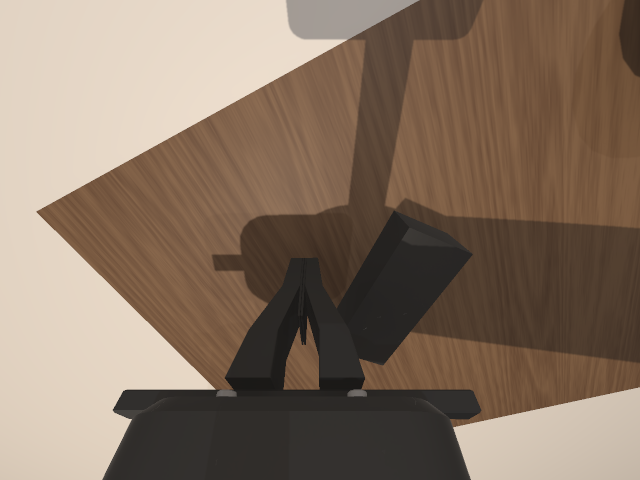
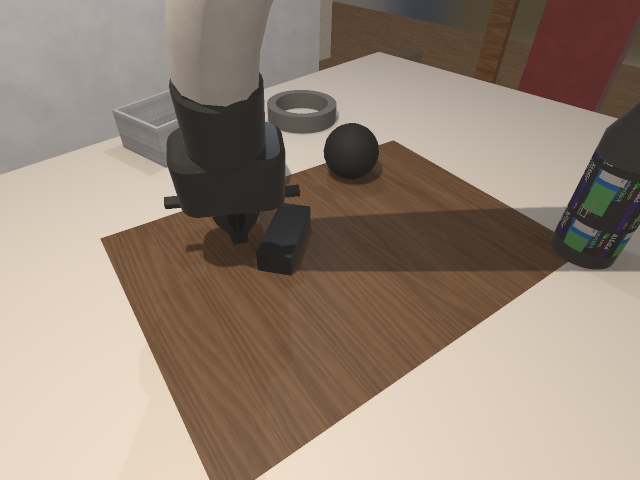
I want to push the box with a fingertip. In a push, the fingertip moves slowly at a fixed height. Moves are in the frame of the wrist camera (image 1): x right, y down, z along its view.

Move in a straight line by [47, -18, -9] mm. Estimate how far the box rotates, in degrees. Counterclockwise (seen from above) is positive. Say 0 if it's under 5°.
-26

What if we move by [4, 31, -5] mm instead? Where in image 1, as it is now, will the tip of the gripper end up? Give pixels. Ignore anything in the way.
[314, 342]

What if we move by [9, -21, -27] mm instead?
[325, 230]
